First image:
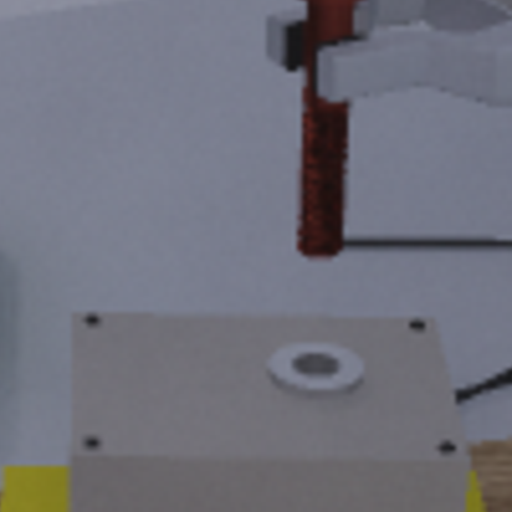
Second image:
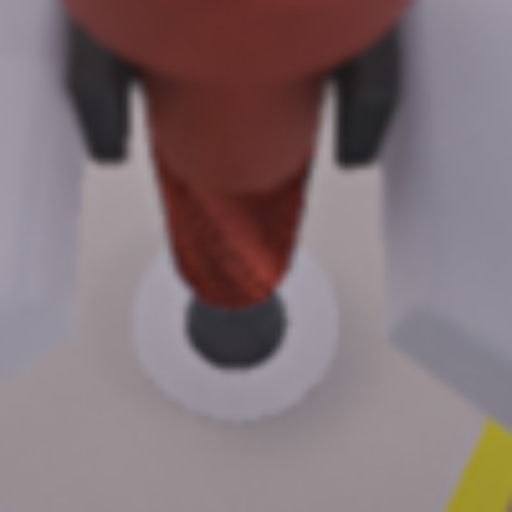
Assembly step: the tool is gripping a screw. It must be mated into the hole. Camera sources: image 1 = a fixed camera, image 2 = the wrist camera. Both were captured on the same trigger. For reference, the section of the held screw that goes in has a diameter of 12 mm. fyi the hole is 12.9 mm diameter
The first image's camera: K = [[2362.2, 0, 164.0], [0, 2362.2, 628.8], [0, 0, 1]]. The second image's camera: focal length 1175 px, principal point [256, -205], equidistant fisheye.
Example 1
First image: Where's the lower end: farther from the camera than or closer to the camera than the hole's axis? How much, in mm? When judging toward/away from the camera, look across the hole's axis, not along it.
closer, 1.6 mm
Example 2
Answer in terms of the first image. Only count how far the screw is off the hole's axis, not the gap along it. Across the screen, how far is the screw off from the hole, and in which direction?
1.4 mm to the left
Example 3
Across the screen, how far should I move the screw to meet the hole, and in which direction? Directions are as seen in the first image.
1.4 mm to the right
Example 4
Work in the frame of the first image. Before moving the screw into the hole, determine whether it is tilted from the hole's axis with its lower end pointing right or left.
right
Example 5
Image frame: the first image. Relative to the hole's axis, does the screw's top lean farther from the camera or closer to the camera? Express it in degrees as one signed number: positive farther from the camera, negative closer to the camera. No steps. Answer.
-1
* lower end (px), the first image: [319, 249]
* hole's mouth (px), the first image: [316, 365]
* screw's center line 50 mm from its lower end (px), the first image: [327, 64]
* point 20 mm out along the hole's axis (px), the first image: [321, 297]
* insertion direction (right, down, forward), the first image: [-0.03, 0.82, 0.58]
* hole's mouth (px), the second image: [235, 321]
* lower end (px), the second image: [232, 252]
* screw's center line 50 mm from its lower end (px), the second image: [234, 52]
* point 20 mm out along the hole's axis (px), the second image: [237, 296]
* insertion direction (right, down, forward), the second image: [-0.02, 0.55, 0.83]
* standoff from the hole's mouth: 34.5 mm
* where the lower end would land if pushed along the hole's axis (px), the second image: [231, 305]
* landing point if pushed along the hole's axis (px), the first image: [311, 367]
